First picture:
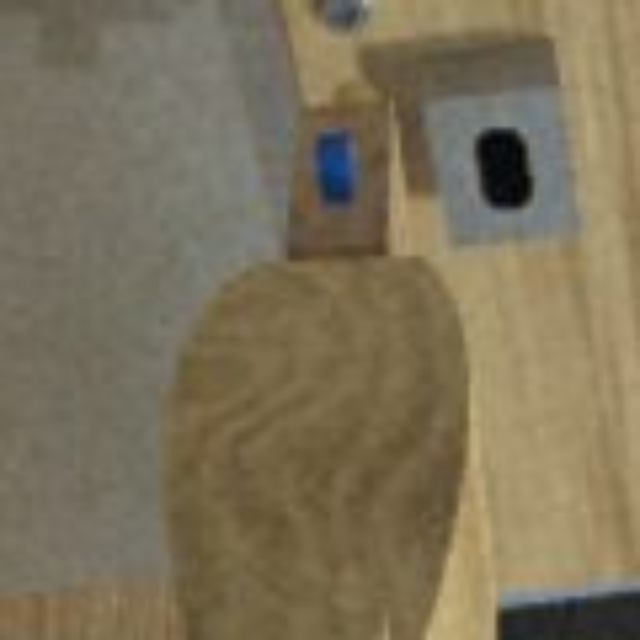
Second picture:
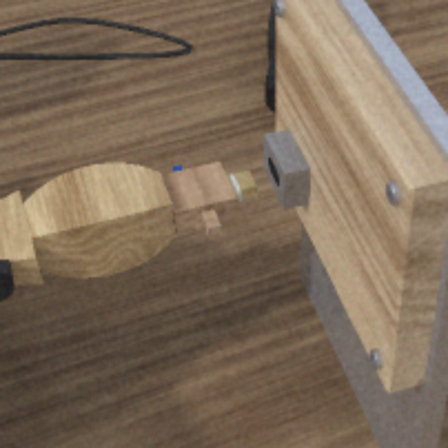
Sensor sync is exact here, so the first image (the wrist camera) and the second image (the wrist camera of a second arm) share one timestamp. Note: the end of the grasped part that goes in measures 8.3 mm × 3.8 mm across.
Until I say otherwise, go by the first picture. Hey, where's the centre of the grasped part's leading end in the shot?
[360, 120]

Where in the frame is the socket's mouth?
[503, 169]

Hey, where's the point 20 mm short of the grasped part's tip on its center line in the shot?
[348, 306]

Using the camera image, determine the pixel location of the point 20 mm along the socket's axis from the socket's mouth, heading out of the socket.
[520, 351]

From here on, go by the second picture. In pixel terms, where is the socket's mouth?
[274, 171]

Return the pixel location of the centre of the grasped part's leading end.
[253, 183]

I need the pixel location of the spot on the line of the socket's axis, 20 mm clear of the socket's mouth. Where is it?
[190, 188]

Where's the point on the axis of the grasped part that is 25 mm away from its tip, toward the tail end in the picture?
[153, 207]

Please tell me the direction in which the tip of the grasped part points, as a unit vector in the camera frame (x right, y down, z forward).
[0.92, -0.24, 0.31]

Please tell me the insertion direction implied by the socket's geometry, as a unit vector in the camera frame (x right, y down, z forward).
[0.92, -0.20, 0.33]

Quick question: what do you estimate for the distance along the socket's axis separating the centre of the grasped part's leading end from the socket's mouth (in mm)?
2.6

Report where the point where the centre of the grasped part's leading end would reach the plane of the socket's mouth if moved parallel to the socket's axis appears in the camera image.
[263, 181]

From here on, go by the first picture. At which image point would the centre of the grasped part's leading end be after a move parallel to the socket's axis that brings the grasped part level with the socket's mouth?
[360, 99]

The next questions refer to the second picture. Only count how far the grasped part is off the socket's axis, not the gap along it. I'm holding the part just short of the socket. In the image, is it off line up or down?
down

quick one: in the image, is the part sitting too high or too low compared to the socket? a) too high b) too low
b

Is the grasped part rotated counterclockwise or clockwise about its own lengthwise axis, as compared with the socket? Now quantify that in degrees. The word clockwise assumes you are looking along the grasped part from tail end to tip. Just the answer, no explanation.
3.1° clockwise

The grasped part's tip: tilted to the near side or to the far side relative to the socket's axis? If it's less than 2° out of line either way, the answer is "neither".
neither

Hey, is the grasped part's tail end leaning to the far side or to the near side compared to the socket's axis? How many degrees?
0.9° to the far side

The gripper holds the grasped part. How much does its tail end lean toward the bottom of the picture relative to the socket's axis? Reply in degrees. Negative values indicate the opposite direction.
2.1

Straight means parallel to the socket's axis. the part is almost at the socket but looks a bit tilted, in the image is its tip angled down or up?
its tip is angled up.

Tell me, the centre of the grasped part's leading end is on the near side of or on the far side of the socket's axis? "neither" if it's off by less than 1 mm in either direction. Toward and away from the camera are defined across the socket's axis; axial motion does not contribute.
Far side
